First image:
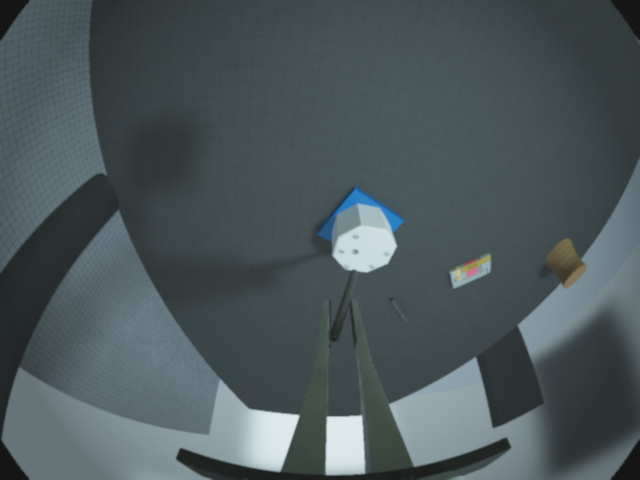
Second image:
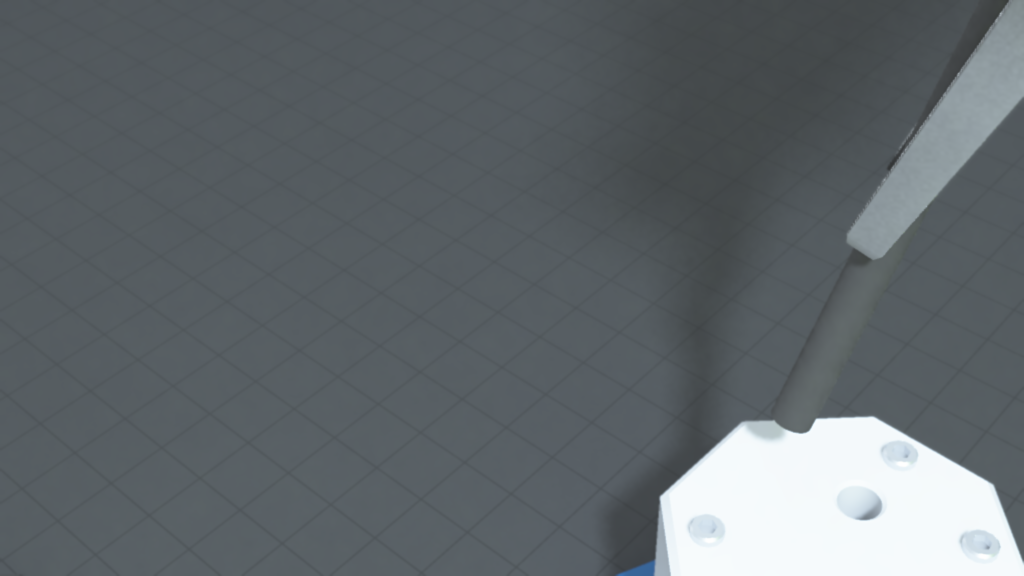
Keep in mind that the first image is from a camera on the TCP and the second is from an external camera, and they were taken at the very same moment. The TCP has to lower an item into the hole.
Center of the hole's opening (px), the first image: (354, 252)
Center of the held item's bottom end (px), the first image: (354, 272)
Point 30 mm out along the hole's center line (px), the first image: (357, 281)
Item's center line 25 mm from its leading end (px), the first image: (348, 292)
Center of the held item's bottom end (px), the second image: (791, 419)
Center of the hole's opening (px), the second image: (860, 500)
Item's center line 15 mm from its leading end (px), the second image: (833, 337)
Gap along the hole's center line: 11 mm
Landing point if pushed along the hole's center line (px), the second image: (783, 468)
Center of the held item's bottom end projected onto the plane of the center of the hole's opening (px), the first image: (353, 262)

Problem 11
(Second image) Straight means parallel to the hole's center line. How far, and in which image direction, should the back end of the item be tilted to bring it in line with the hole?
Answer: 14.4° to the left

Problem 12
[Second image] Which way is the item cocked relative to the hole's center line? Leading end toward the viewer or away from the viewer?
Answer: Toward

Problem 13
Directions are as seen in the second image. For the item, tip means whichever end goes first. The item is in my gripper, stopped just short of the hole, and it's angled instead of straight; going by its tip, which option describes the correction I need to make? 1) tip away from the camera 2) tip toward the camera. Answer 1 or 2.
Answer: 1

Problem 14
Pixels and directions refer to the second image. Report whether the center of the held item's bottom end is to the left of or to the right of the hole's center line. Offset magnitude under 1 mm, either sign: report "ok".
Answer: Left

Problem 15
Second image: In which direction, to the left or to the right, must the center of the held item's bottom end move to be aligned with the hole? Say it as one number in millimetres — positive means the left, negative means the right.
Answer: -12

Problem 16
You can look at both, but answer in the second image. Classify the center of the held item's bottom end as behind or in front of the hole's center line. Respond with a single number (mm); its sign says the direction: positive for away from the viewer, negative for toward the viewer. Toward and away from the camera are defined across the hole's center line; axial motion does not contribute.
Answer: +3

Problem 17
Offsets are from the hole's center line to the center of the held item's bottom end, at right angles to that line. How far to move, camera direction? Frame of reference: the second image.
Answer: 3 mm toward the camera.

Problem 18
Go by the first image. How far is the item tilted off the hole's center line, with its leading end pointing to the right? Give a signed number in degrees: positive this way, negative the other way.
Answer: +13.5
